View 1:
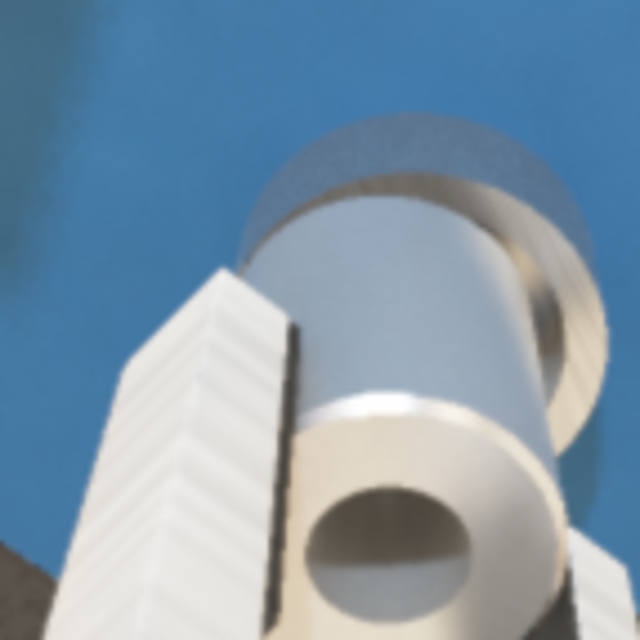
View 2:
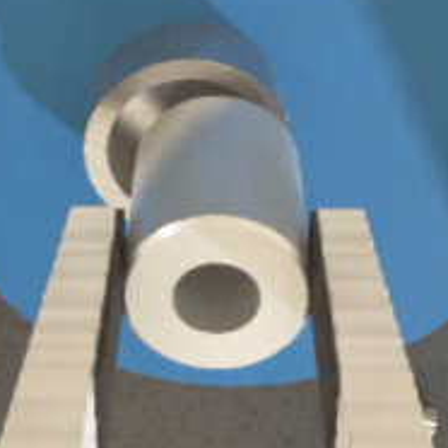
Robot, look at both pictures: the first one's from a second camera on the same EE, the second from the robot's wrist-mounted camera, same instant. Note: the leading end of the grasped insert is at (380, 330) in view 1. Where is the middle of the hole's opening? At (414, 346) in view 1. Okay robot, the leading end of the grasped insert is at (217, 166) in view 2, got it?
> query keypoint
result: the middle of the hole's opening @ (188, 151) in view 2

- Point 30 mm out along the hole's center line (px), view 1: (409, 575)
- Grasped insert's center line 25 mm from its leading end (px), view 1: (387, 530)
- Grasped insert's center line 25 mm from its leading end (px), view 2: (216, 283)
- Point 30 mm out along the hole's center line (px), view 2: (196, 289)
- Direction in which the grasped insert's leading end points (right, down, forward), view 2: [0.02, -0.42, 0.91]
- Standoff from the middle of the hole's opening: 3 mm
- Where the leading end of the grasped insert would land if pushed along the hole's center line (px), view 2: (216, 154)
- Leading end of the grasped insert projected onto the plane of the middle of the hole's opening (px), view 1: (381, 310)

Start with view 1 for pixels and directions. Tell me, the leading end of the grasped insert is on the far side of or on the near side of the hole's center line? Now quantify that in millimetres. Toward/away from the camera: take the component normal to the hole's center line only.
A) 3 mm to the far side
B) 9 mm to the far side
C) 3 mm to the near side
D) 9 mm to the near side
C

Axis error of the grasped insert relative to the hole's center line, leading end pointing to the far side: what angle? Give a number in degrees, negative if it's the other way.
-2
